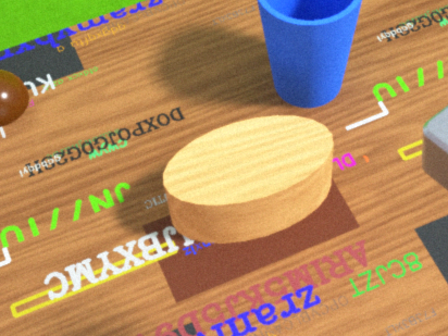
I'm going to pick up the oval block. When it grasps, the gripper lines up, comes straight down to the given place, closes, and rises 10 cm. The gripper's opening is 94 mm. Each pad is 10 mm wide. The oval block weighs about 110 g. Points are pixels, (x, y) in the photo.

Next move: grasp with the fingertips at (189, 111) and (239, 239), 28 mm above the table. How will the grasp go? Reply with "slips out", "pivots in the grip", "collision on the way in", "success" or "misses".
success
